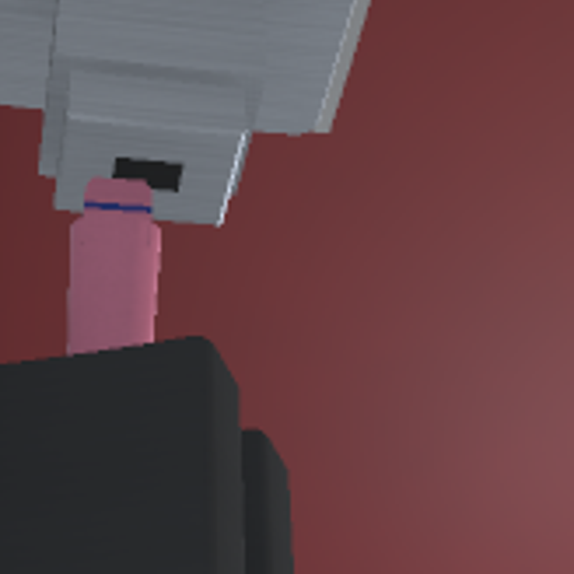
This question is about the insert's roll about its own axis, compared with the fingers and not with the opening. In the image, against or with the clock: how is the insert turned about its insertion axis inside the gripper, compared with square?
with the clock
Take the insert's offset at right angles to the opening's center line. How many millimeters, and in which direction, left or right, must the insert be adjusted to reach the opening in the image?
2.9 mm, right
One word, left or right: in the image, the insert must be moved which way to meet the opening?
right
